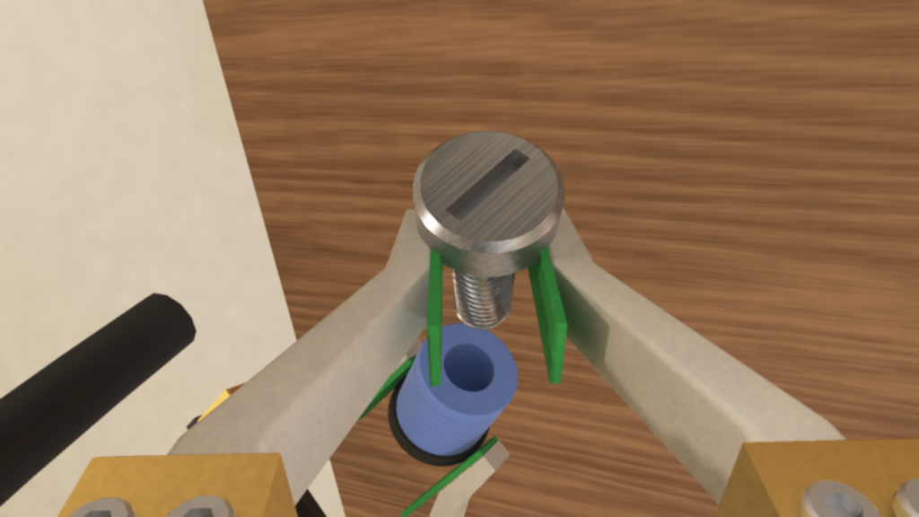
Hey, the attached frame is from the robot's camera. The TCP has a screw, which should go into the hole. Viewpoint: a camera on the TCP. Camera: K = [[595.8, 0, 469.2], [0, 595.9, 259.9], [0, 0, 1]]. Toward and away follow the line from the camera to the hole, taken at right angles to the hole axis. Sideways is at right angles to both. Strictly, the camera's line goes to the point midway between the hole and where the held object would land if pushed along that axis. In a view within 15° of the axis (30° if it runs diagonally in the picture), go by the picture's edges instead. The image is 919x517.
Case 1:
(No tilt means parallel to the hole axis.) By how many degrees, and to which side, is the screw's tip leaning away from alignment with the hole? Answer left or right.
11 degrees, right
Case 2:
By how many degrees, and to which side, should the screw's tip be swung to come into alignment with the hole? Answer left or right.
11 degrees, left
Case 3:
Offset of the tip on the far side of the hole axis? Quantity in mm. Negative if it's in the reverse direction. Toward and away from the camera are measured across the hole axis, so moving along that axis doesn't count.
1
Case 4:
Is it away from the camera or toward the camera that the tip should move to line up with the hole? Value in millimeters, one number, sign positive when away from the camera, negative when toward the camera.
-1
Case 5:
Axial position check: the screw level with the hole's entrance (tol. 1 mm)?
no
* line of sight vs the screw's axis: 26°
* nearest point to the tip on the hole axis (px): [499, 320]
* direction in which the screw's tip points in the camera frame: [-0.01, 0.50, 0.86]
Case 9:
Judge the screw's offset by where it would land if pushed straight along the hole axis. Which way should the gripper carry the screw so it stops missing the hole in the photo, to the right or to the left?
It should carry it to the right.
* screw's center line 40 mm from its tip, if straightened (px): [561, 167]
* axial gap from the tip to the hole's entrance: 21 mm
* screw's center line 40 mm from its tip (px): [488, 187]
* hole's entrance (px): [469, 367]
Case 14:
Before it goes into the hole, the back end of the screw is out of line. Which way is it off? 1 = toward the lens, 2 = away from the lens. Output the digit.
1
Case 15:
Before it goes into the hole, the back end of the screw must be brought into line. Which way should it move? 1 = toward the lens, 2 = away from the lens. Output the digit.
2
